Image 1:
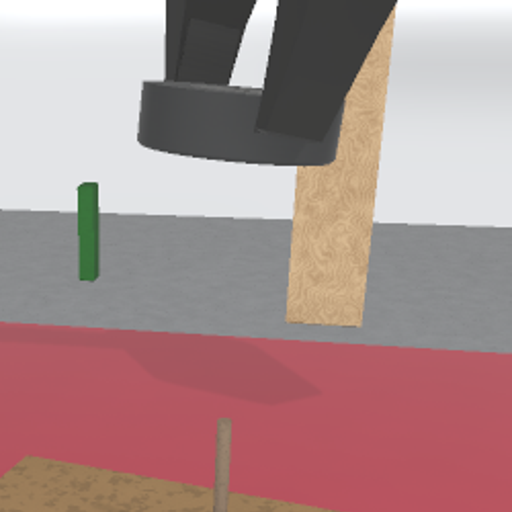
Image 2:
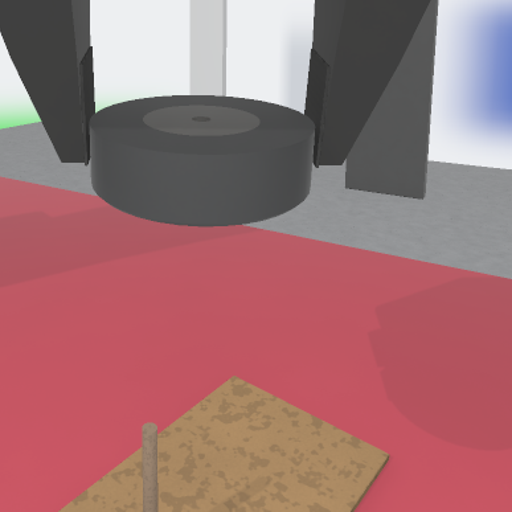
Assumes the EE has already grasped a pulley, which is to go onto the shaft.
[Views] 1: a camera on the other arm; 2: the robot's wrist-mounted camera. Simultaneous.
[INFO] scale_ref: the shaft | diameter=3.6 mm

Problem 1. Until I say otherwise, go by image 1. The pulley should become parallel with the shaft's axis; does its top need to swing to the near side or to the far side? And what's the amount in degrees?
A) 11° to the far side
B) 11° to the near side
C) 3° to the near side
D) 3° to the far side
C
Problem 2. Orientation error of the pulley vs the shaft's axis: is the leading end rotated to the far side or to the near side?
near side
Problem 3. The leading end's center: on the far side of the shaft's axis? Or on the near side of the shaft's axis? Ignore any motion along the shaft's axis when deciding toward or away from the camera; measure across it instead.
far side
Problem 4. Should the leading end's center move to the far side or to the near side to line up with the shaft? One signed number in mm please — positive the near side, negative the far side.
12
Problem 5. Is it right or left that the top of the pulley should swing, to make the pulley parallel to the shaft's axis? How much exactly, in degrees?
left, 5°
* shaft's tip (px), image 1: (224, 420)
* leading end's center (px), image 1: (234, 152)
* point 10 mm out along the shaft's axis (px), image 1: (226, 382)
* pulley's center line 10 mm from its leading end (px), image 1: (241, 106)
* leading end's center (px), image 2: (199, 180)
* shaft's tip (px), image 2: (149, 427)
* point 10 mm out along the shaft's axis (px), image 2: (149, 389)
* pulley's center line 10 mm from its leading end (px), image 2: (201, 134)
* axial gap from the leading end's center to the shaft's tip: 61 mm
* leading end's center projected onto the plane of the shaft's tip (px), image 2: (198, 443)
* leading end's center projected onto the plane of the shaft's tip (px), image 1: (223, 401)
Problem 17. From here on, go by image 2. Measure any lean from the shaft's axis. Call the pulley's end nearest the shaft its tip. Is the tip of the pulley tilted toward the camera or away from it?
away
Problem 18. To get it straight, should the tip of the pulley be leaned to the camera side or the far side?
Lean it 6° to the camera side.
